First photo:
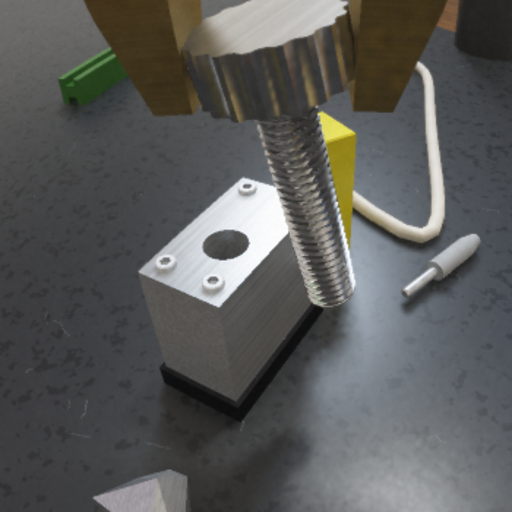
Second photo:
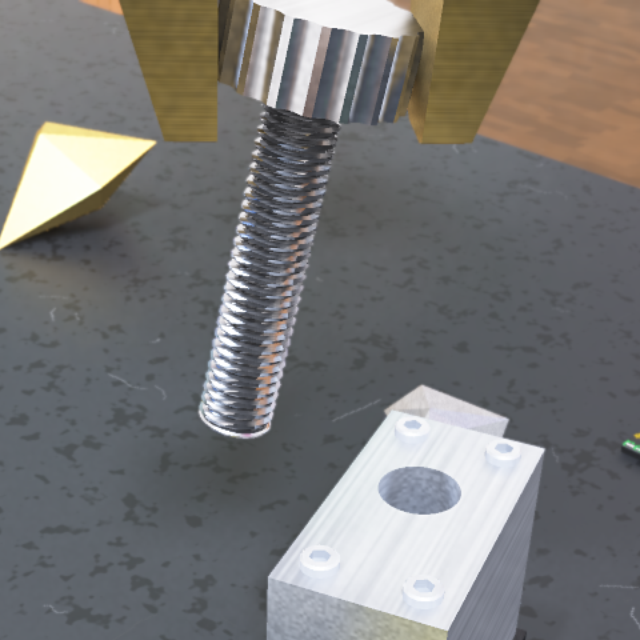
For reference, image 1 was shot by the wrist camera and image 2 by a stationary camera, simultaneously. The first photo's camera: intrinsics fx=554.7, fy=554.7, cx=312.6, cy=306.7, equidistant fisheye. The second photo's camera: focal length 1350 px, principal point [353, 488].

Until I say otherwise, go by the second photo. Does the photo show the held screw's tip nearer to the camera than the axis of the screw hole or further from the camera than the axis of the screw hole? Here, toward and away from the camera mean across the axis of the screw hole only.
Further
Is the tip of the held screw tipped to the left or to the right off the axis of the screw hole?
Left
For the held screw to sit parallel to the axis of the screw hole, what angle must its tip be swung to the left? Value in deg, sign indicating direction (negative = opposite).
-11
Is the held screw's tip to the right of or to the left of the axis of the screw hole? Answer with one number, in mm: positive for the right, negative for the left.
-29.8
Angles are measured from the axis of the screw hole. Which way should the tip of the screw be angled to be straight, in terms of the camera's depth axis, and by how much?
Away from the camera, 4°
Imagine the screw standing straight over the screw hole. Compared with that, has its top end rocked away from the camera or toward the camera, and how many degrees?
Away from the camera, 4 degrees.
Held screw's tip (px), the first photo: [331, 290]
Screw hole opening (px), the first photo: [225, 244]
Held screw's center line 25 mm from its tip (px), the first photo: [311, 209]
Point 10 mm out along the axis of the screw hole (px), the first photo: [221, 214]
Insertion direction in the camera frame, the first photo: [0.00, 0.69, 0.72]
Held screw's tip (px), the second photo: [233, 421]
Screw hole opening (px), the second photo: [419, 489]
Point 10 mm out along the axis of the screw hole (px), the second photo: [424, 435]
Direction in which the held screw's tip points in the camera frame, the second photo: [-0.23, 0.83, 0.50]
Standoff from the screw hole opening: 1.2 mm
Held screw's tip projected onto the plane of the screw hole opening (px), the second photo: [233, 427]
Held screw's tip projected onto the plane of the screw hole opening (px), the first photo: [331, 293]
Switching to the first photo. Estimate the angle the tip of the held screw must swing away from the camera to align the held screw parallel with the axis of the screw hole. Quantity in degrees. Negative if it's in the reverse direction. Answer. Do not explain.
-1
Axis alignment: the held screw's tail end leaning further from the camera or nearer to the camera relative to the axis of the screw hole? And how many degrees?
1° nearer
